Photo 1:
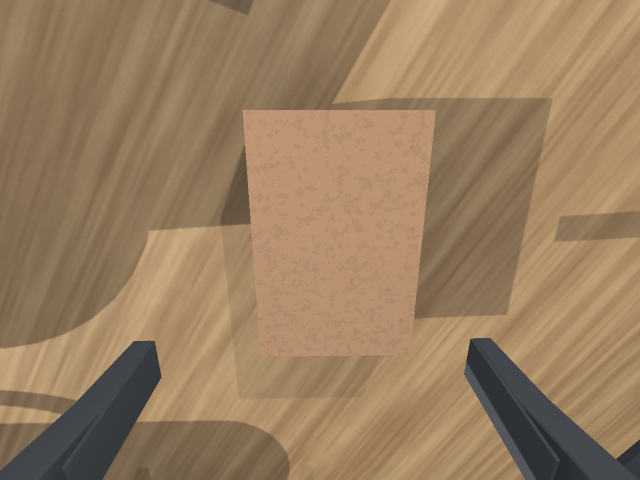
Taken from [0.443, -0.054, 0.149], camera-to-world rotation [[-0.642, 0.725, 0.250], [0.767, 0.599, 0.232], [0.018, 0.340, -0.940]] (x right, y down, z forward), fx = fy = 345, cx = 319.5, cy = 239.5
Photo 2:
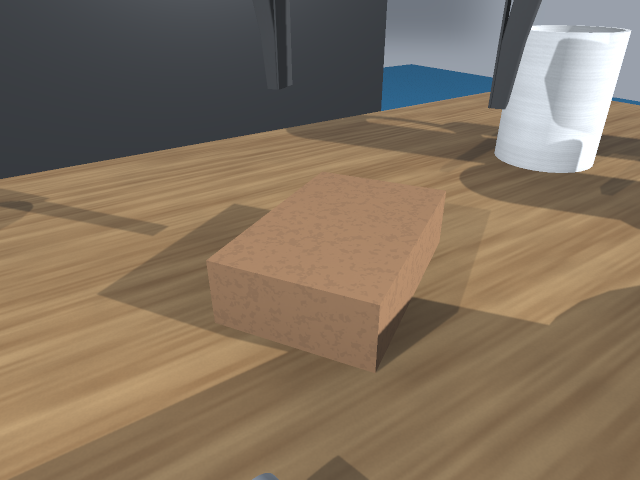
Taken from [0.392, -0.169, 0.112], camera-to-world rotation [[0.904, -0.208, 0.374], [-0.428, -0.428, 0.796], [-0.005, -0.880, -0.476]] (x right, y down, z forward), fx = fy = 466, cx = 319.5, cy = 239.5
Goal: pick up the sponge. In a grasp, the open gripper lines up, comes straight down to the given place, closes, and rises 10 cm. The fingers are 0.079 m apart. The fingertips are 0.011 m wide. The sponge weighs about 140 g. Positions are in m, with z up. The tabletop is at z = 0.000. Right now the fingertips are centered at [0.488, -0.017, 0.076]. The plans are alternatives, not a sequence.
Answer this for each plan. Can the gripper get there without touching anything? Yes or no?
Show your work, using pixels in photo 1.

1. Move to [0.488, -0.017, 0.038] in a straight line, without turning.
Path of the gripper's tip: [313, 357] to [313, 287]
Height above the table: 0.076 m to 0.038 m
Nothing is in the way.
Answer: Yes

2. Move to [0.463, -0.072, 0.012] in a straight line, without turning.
Path of the gripper's tip: [313, 357] to [244, 124]
Height above the table: 0.076 m to 0.012 m
After 0.067 m, a finger hits the sponge at [371, 149].
Answer: No
